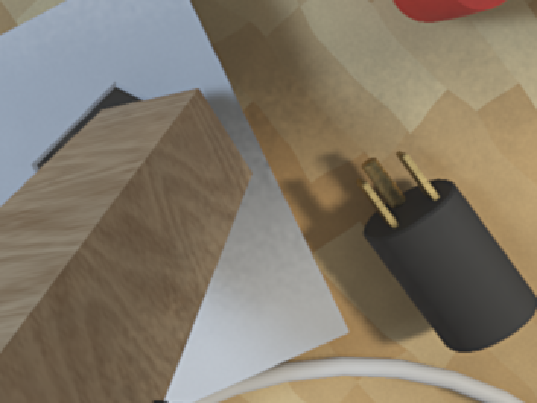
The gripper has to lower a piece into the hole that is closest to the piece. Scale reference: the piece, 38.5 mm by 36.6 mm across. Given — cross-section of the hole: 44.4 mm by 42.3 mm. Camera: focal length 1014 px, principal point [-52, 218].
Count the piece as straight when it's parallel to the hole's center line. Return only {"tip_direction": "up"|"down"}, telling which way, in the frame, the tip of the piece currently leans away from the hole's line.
{"tip_direction": "up"}
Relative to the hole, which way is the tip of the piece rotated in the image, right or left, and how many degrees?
Right, 17 degrees
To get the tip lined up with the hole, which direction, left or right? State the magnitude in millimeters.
8.0 mm left
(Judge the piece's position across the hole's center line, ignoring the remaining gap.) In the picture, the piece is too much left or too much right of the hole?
Too much right
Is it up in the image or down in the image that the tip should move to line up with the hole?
Down
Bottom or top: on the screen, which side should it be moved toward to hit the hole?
bottom
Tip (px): [166, 164]
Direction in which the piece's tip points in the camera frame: [0.37, -0.32, 0.87]
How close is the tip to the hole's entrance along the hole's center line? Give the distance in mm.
Hard to tell from nearly end-on: roughly 0 to 11 mm. A look from the side would help.
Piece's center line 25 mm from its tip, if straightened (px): [180, 180]
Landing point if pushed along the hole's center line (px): [162, 160]
